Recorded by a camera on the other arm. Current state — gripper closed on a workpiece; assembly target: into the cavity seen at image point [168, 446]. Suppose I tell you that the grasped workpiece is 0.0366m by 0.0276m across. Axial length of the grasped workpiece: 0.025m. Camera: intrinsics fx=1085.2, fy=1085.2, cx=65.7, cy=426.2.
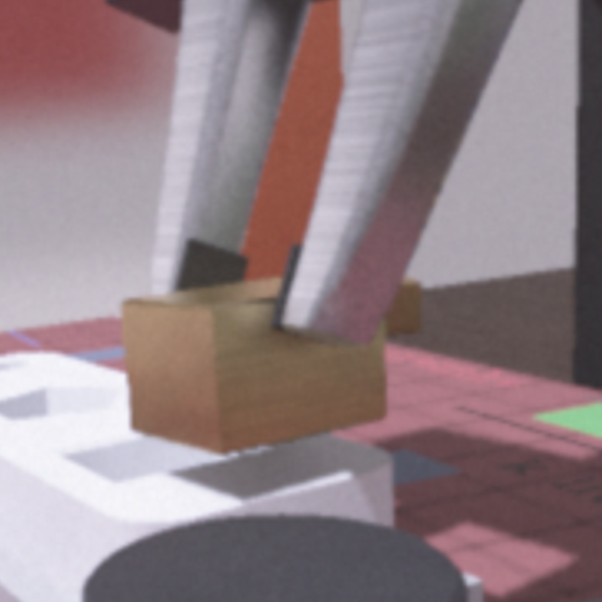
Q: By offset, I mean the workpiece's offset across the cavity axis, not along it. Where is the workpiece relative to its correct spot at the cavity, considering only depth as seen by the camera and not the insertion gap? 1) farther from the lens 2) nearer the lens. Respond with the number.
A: 2

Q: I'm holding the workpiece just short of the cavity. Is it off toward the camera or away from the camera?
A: It's off toward the camera.

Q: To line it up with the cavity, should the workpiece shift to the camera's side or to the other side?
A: the other side

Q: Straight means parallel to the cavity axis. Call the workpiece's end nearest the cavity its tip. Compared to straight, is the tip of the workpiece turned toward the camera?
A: Yes

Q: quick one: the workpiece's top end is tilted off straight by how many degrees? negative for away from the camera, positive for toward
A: -2°

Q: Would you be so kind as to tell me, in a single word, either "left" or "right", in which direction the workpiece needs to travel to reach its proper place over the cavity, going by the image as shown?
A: left
